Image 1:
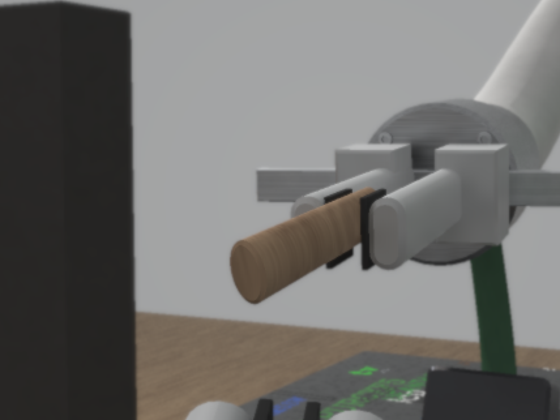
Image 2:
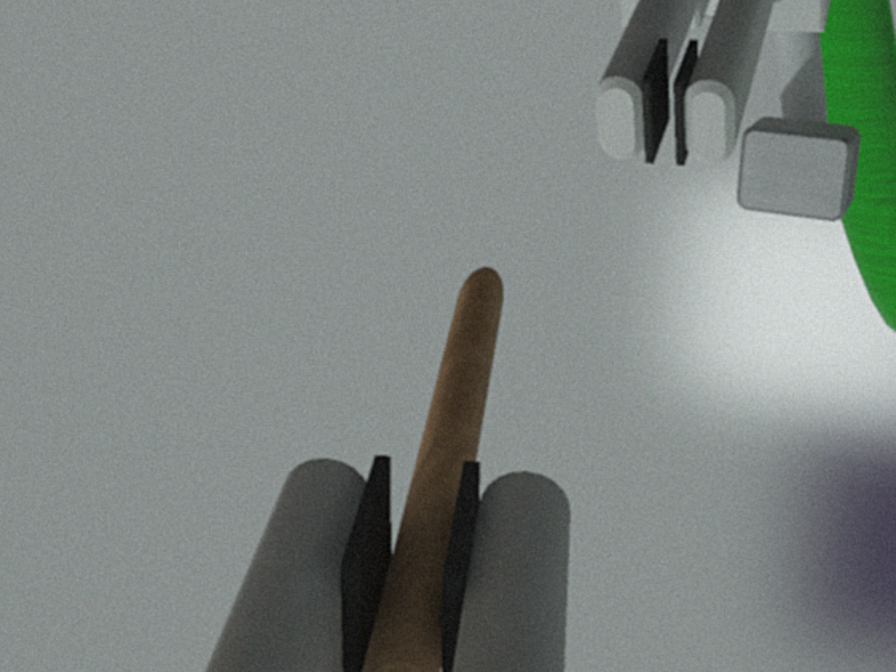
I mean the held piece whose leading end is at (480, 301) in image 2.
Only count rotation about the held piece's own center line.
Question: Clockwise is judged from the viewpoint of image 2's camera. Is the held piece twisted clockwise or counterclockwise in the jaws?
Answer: clockwise
